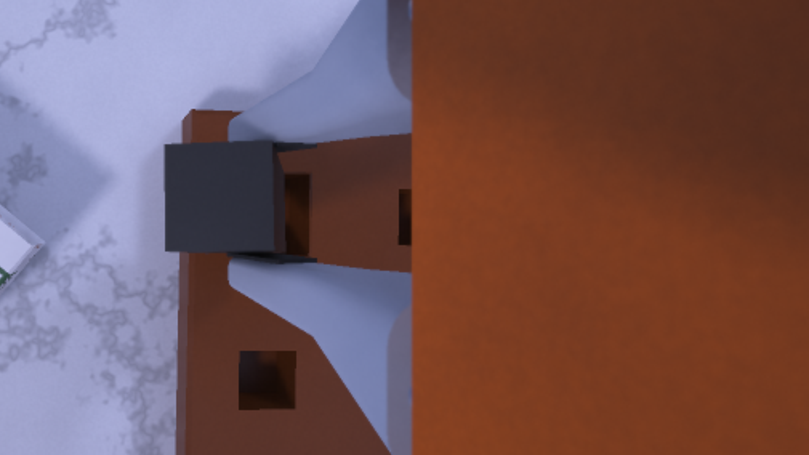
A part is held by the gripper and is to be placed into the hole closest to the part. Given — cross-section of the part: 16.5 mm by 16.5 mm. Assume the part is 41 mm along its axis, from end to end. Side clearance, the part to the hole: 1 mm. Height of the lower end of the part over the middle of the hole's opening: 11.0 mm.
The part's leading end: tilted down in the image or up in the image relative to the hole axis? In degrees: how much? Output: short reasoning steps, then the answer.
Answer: Leading end at [244, 213]
30 mm back along its center line: [227, 201]
If it were straight, that would be at [284, 208]
The difference has a component of 7.0 px up in the image
At about 6.04 px/mm, that's 7.0 / 6.04 = 1.2 mm
Its rear end leans asin(1.2 / 30) = 2° that way, so its leading end points down in the image
=> down, 2°
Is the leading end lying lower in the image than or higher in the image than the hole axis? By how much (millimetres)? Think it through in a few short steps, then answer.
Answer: Leading end at [244, 213], hole at [269, 214]
Gap along the axis ≈ 11.0 mm
Pushed straight in, it lands at [234, 214]
Its miss has a component of 0.4 px down in the image
Scale that way ≈ 4.48 px/mm
Offset = 0.4 / 4.48 = 0.1 mm
=> lower, 0.1 mm
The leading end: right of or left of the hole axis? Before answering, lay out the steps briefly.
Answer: Leading end at [244, 213], hole at [269, 214]
Gap along the axis ≈ 11.0 mm
Pushed straight in, it lands at [234, 214]
Its miss has a component of 35.9 px left
Scale that way ≈ 4.38 px/mm
Offset = 35.9 / 4.38 = 8.2 mm
=> left
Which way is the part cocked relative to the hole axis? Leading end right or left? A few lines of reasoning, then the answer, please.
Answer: Leading end at [244, 213]
30 mm back along its center line: [227, 201]
If it were straight, that would be at [284, 208]
The difference has a component of 55.0 px left
At about 5.9 px/mm, that's 55.0 / 5.9 = 9.3 mm
Its rear end leans asin(9.3 / 30) = 18° that way, so its leading end points right
=> right
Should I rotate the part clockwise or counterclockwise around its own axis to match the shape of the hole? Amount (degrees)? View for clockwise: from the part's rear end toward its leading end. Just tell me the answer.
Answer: clockwise, 2°
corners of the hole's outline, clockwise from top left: [230, 171], [310, 174], [309, 256], [228, 254]
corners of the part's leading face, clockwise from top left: [205, 174], [284, 172], [285, 252], [205, 253]
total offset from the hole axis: 8.2 mm
